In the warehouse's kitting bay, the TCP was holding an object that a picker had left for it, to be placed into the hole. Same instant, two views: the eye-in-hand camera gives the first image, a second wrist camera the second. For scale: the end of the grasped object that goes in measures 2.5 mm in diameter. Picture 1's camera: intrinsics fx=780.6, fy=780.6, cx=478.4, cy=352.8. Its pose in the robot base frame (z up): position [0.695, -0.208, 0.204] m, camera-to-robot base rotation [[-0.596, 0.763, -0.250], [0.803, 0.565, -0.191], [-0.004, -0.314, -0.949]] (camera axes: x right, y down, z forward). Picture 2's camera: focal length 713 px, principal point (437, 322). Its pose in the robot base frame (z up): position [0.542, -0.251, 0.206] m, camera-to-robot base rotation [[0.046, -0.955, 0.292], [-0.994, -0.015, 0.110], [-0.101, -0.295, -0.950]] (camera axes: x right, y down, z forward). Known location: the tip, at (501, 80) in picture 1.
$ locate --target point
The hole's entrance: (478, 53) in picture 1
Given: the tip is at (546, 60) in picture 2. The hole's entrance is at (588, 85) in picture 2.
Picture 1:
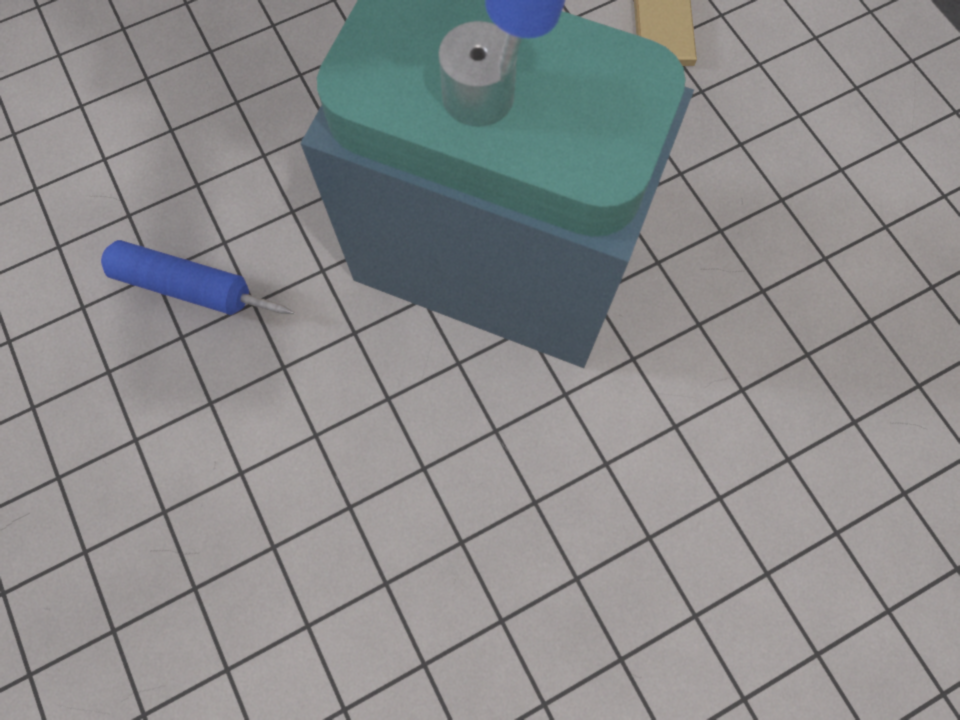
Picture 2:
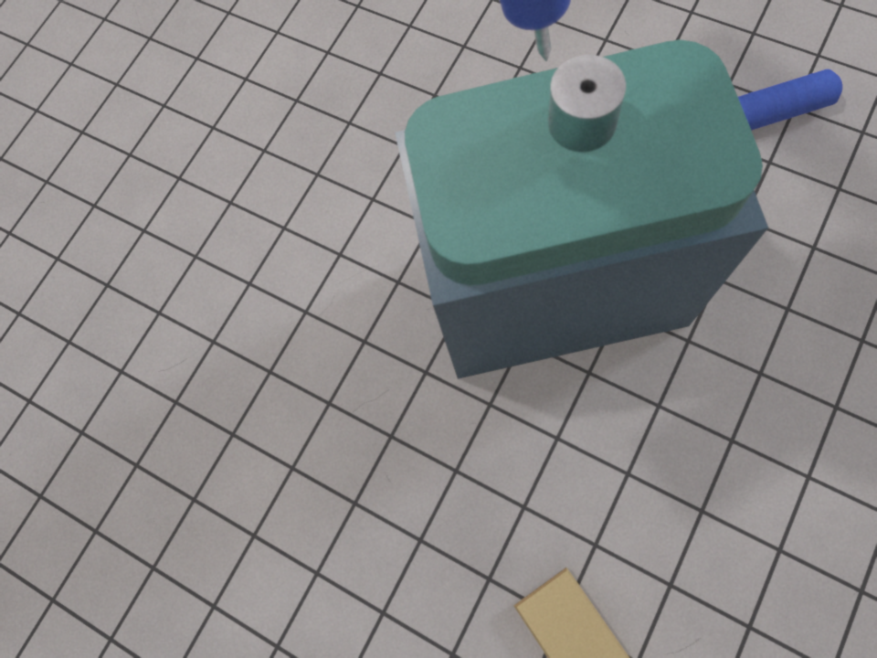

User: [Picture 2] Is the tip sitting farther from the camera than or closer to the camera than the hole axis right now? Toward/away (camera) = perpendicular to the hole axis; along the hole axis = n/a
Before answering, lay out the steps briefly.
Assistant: Picture 2: tip at (546, 60), hole at (588, 85)
Picture 1: tip at (501, 80), hole at (478, 53)
Let g be the gap along the axis, d the offset away from picture 2's camera, and s the offset to the right in picture 2
s ≈ -8.0 mm
In picture 2 it looks 3.5 mm out along the axis: 0.58 g + 0.81 d + 0.04 s = 3.5
In picture 1 it looks -4.3 mm out along the axis: 0.63 g - 0.57 d + 0.53 s = -4.3
Solving: g = 2.5 mm, d = 2.9 mm
Answer: farther

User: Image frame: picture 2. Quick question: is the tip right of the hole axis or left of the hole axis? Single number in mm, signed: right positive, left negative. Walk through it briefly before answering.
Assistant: Tip at (546, 60), hole at (588, 85)
Gap along the axis ≈ 2.5 mm
Pushed straight in, it lands at (545, 69)
Its miss has a component of 44.0 px left
Scale that way ≈ 5.5 px/mm
Offset = 44.0 / 5.5 = 8.0 mm
Answer: -8.0

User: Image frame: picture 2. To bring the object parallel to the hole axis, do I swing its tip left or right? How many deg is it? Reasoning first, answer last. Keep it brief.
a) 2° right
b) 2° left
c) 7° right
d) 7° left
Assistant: Tip at (546, 60)
10 mm back along its center line: (540, 27)
If it were straight, that would be at (549, 22)
The difference has a component of 7.6 px left
At about 5.97 px/mm, that's 7.6 / 5.97 = 1.3 mm
Its rear end leans asin(1.3 / 10) = 7° that way, so its tip points right
Answer: d

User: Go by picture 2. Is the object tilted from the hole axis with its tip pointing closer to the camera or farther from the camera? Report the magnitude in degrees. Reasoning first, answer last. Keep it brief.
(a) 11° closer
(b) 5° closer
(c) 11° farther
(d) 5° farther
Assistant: Tip at (546, 60)
10 mm back along its center line: (540, 27)
If it were straight, that would be at (549, 22)
The difference has a component of 4.7 px closer to the camera
At about 4.98 px/mm, that's 4.7 / 4.98 = 0.9 mm
Its rear end leans asin(0.9 / 10) = 5° that way, so its tip points farther from the camera
Answer: d
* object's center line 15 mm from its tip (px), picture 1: (519, 17)
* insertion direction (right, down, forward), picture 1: [0.00, 0.31, 0.95]
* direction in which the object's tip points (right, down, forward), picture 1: [-0.15, 0.29, 0.94]
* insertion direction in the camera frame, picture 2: [0.10, 0.29, 0.95]
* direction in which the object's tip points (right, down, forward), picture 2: [0.24, 0.22, 0.95]
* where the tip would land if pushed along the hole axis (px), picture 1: (501, 90)

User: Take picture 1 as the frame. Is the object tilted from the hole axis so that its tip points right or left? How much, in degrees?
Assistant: left, 9°
